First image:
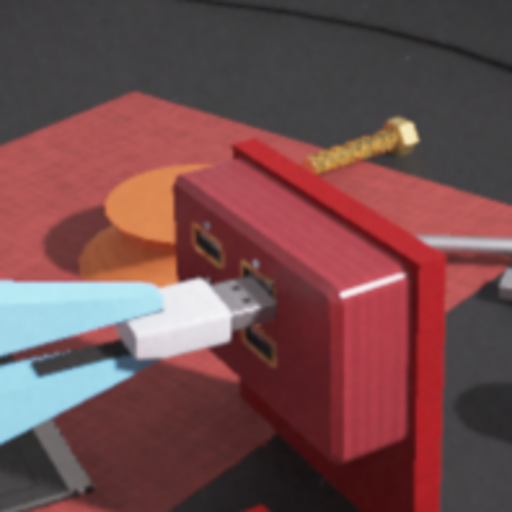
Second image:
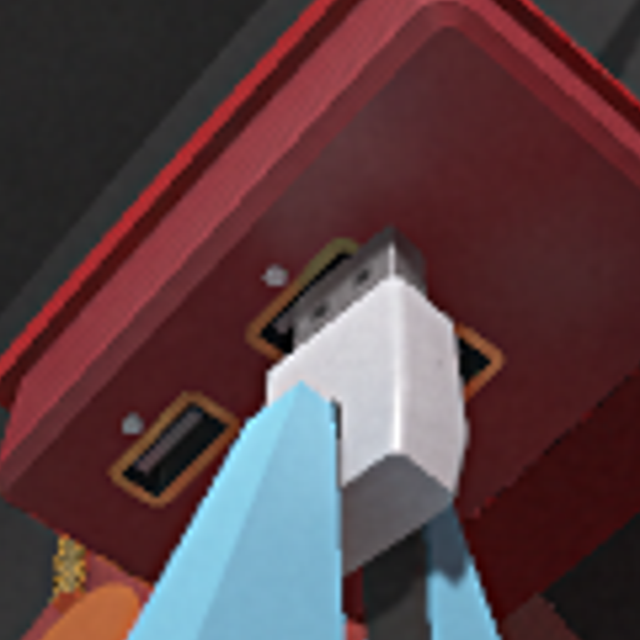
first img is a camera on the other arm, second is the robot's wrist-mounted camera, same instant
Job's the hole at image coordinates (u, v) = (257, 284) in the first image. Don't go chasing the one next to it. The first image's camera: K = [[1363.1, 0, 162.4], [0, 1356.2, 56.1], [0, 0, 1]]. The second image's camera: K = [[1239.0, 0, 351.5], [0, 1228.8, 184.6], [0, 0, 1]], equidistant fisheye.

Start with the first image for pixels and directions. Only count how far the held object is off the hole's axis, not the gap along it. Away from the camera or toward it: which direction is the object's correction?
Away from the camera.

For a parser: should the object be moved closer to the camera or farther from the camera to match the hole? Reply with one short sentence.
It should be moved farther from the camera.

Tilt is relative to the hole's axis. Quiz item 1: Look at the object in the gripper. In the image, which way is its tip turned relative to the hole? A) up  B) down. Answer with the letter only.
B

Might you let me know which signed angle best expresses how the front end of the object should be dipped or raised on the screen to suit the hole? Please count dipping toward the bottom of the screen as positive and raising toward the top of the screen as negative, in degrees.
-3°

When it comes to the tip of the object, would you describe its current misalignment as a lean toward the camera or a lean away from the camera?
Toward

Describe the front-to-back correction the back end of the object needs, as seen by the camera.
Leaning toward the camera

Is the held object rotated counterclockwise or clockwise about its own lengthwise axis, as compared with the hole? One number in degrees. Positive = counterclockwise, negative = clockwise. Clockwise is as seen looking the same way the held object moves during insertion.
-4

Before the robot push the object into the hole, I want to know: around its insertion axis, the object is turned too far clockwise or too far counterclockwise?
Too far clockwise
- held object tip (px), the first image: (264, 297)
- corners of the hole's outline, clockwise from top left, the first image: (242, 263), (271, 286), (272, 305), (243, 282)
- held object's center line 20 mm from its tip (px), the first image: (182, 317)
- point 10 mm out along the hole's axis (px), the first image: (218, 296)
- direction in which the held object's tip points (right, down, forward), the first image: [0.91, -0.16, 0.37]
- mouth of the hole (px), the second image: (318, 306)
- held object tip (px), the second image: (359, 276)
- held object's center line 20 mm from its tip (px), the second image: (360, 407)
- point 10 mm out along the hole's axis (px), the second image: (322, 363)
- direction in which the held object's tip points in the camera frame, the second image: [0.00, -0.46, 0.89]
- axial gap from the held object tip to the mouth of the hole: 2 mm
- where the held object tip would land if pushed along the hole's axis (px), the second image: (357, 267)
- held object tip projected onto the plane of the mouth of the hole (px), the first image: (270, 295)

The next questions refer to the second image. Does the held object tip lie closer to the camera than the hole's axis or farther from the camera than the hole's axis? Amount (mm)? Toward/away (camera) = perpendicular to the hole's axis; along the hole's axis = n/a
4 mm closer

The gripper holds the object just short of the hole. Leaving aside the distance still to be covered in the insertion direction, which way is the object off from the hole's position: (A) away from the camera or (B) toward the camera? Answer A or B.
B

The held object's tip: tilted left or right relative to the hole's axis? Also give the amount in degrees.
4° right

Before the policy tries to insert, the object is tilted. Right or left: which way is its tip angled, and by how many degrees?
Right, 4 degrees
